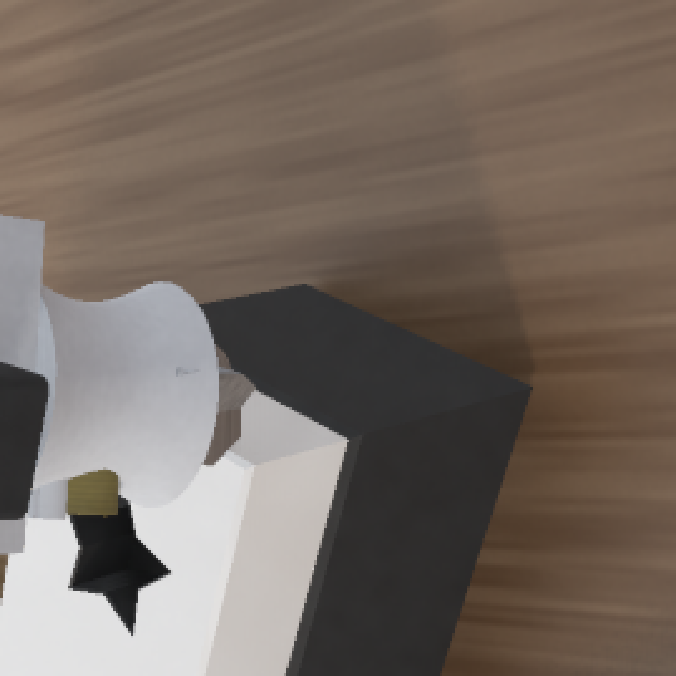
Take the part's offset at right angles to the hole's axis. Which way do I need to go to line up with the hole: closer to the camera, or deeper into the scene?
Deeper into the scene.
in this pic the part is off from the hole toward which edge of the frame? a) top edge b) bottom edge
a
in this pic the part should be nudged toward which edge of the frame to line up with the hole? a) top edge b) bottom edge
b
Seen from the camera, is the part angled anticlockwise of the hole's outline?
Yes
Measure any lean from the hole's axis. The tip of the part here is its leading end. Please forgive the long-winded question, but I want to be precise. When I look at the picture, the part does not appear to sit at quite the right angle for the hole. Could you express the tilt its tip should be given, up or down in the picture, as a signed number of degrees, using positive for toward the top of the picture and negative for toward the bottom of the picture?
+11.7°
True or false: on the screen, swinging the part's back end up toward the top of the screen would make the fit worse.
True
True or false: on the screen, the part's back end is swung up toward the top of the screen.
True
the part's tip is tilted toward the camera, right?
no
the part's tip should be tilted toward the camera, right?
yes
